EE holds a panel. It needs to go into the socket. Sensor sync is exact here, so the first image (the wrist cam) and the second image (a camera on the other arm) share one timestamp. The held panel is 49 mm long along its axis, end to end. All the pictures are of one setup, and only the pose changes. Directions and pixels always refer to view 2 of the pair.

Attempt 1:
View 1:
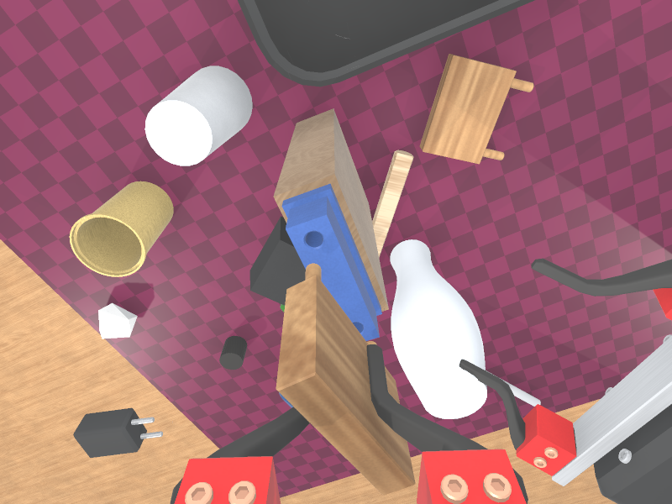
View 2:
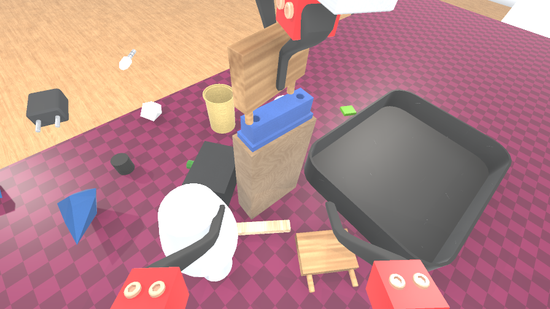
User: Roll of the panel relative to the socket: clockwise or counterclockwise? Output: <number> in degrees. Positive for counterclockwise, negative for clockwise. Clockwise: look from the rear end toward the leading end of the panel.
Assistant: 8.9
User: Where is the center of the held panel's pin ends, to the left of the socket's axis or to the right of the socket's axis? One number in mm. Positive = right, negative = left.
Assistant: -5.3
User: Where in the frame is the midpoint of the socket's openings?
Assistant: (279, 106)

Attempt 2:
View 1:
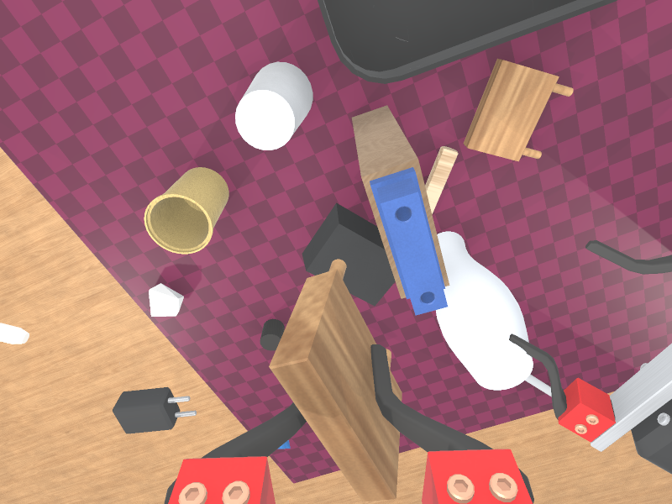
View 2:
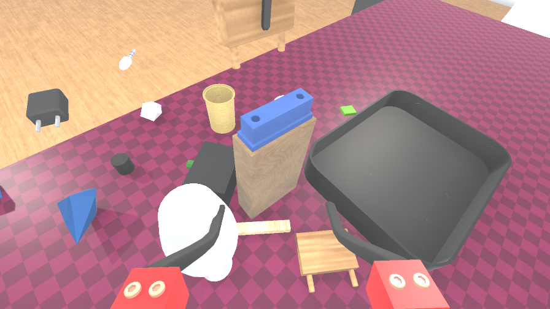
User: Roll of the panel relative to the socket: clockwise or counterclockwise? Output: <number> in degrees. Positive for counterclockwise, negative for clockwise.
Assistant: 6.2
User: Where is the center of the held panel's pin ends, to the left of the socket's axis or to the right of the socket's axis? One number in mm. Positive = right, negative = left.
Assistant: -14.6
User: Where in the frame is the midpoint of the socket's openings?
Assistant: (279, 106)

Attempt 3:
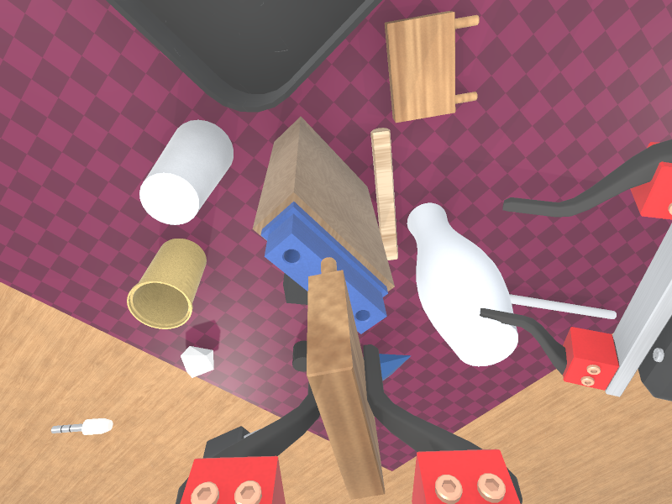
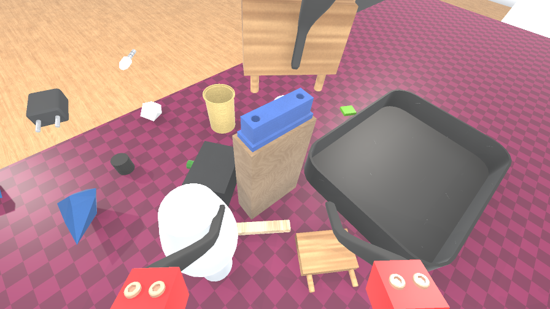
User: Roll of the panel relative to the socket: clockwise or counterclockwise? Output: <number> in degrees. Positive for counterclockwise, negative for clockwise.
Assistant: -31.0
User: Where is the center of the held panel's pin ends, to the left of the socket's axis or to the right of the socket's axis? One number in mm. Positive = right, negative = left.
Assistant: 3.4
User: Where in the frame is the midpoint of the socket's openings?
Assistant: (279, 106)

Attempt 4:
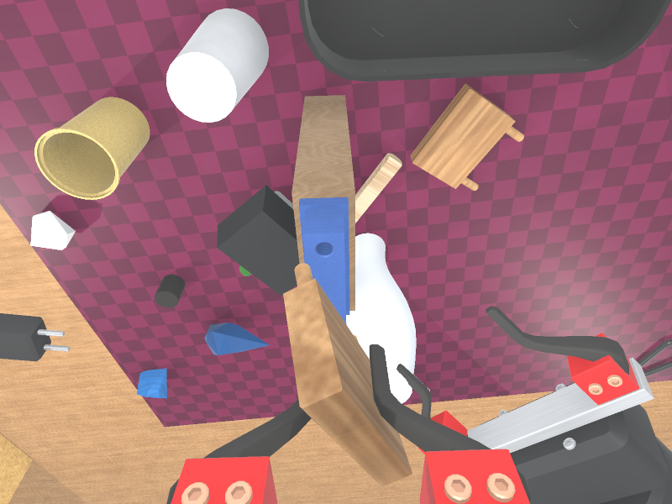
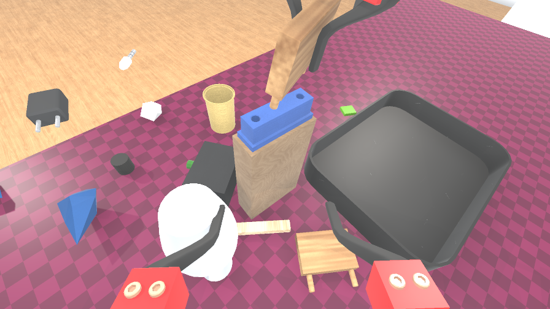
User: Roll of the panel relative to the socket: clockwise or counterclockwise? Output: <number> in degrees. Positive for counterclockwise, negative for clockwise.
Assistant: 22.1
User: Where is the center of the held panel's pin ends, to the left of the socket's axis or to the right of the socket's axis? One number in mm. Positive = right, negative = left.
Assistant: 4.3
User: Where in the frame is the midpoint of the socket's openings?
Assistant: (279, 106)
